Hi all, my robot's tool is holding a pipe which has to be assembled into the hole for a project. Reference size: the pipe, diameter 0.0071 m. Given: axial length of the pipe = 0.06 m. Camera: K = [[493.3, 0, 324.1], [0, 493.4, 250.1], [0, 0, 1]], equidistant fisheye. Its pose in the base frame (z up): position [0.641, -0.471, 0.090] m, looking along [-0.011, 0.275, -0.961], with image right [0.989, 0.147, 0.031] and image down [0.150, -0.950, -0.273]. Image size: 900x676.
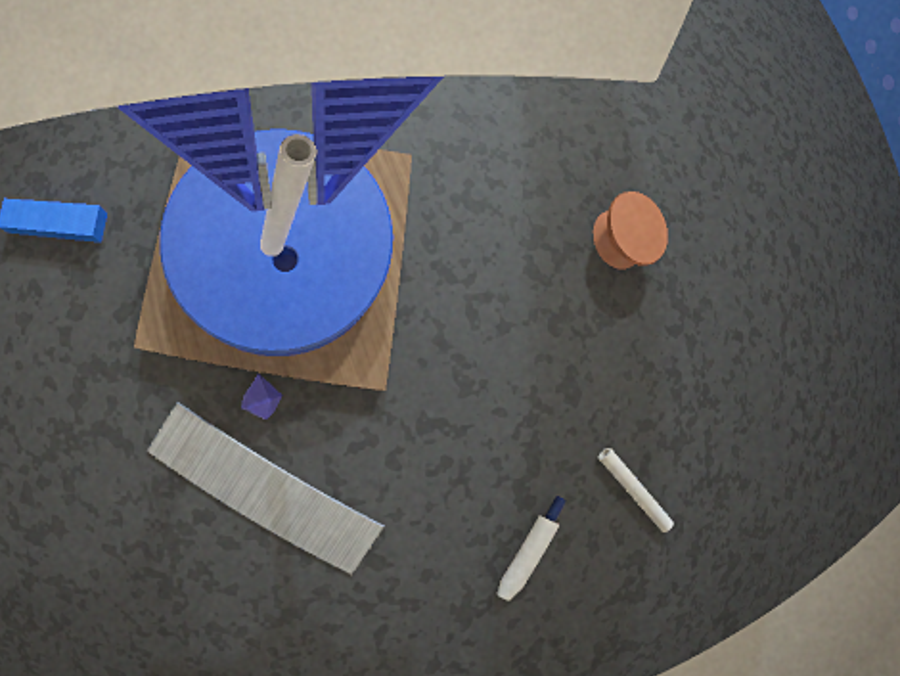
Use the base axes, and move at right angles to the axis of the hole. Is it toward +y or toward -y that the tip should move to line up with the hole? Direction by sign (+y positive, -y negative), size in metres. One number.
0.004
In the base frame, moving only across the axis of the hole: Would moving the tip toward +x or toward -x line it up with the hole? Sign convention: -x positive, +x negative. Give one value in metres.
-0.002
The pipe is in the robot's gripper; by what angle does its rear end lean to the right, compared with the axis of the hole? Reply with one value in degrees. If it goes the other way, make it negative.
8.7
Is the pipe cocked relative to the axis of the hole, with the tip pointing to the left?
Yes
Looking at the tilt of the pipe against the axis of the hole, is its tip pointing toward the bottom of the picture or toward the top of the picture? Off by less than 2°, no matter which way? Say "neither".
neither
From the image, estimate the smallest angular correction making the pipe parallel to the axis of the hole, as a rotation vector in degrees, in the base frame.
[2, -8, 0]
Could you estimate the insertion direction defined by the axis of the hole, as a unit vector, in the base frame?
[0.00, 0.00, -1.00]
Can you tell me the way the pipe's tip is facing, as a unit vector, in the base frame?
[-0.15, -0.04, -0.99]
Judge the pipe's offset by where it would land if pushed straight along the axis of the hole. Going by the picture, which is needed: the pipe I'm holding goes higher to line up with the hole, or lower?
higher
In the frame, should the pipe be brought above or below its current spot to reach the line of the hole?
Above
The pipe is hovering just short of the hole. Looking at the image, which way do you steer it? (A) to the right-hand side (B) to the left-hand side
A
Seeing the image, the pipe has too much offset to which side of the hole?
The left
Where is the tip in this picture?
(271, 244)
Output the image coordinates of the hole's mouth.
(285, 259)
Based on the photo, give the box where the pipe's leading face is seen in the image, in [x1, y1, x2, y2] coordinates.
[260, 233, 283, 256]
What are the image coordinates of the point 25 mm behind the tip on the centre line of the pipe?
(279, 215)
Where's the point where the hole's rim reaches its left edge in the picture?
(272, 259)
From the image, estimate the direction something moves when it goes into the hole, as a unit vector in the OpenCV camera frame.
[-0.03, 0.27, 0.96]
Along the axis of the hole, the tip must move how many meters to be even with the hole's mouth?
Can't tell exactly from this far: roughly 0.019 to 0.038 m. A closer look would settle it.
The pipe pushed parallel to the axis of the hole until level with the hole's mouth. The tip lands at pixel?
(277, 268)
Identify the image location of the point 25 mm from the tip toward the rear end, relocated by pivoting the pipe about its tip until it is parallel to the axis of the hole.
(264, 216)
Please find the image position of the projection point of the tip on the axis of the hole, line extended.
(280, 234)
